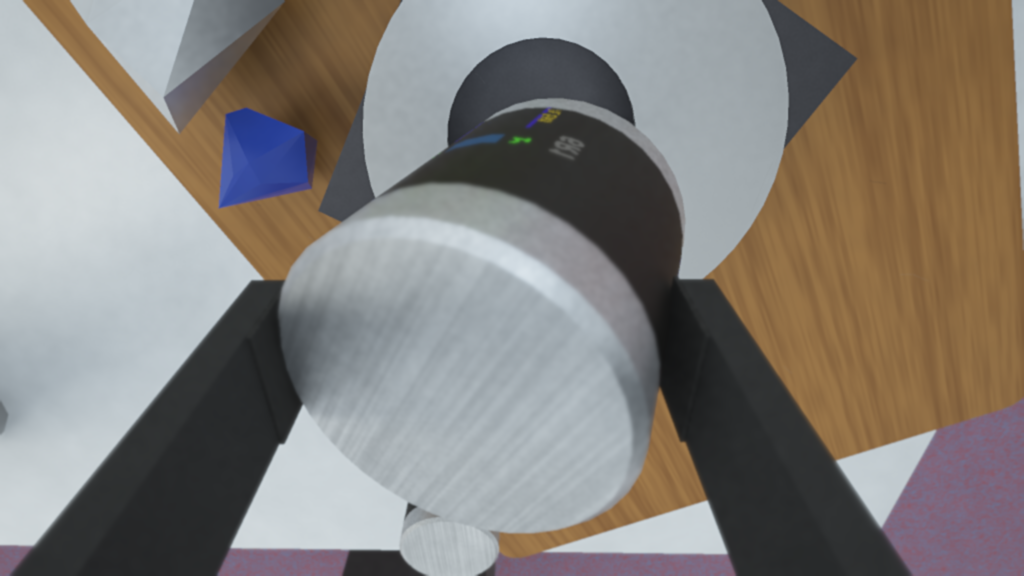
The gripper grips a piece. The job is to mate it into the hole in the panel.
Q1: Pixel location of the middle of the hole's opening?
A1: (540, 140)
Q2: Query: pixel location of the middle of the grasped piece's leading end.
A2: (559, 221)
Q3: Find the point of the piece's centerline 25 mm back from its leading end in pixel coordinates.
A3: (530, 268)
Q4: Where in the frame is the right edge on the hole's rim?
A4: (635, 122)
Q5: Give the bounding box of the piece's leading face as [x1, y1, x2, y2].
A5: [456, 105, 677, 315]
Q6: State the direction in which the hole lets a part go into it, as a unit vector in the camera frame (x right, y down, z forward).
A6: [0.01, -0.50, 0.86]
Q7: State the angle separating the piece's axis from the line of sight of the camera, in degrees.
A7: 28.9
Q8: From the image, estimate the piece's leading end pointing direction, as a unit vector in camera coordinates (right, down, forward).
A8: [0.33, -0.51, 0.79]
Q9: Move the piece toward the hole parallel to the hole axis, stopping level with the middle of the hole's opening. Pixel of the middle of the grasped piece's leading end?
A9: (548, 155)
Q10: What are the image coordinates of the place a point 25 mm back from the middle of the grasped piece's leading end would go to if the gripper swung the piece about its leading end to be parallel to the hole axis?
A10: (567, 266)
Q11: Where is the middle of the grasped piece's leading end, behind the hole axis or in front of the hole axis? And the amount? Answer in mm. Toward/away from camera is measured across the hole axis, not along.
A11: 5.7 mm behind
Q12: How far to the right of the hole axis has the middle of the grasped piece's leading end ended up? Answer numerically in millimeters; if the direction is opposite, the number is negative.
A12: +1.6
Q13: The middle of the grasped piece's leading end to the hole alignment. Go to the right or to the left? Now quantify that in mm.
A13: 1.6 mm left
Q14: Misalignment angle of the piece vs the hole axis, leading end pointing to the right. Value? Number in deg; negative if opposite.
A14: +19.1
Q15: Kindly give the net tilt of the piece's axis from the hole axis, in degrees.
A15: 19.1
